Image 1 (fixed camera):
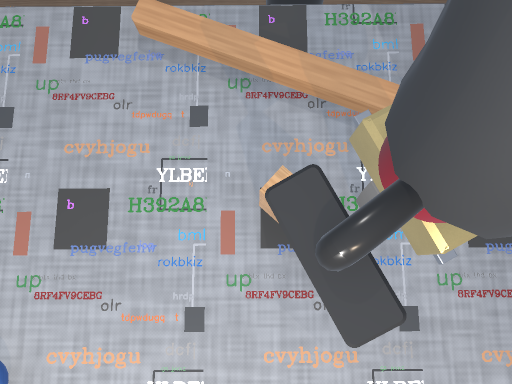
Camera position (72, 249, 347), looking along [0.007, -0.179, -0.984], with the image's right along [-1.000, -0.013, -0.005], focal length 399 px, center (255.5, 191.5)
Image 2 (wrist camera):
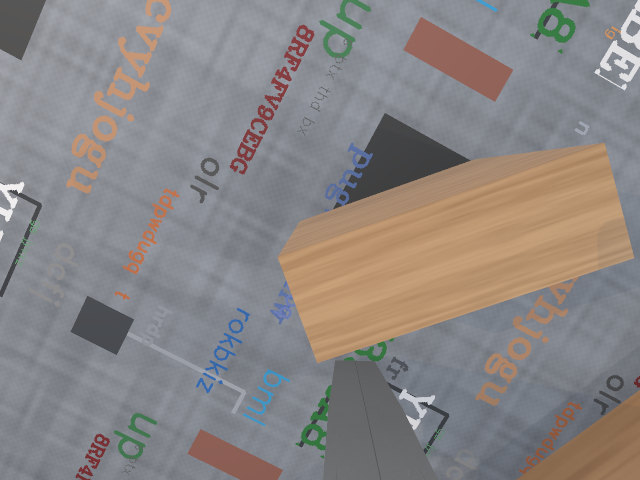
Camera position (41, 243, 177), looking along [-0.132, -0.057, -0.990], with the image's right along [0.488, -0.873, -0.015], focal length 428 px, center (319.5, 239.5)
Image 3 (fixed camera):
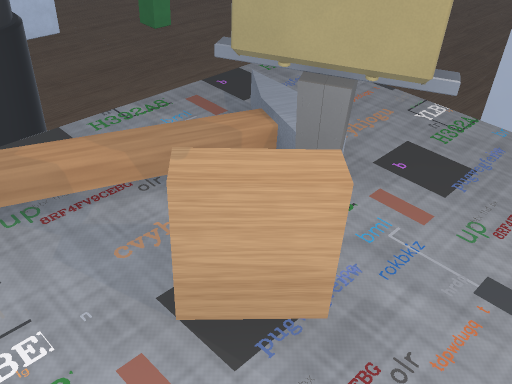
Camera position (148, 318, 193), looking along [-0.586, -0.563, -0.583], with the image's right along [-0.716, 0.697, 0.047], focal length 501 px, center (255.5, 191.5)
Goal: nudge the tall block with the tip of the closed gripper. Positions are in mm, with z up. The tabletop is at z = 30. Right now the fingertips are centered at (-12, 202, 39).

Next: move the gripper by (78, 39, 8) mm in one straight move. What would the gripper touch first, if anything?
The tall block
